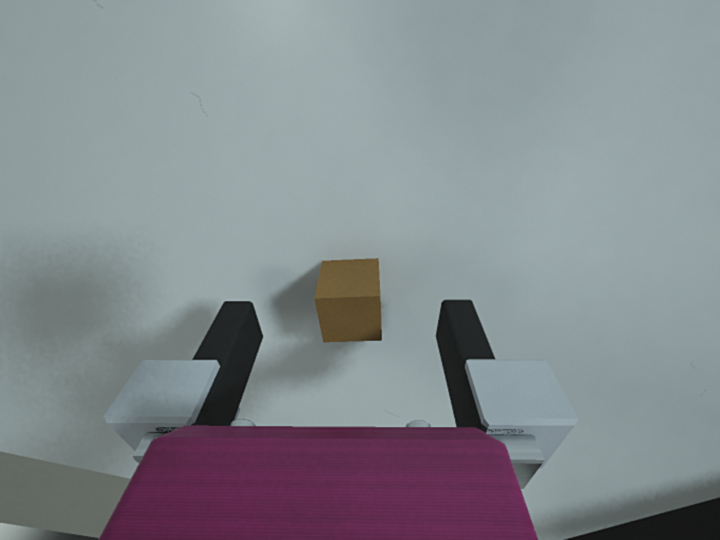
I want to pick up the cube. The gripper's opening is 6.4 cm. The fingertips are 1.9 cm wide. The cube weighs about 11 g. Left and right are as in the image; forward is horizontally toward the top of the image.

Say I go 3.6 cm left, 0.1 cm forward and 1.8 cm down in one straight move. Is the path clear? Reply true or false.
false
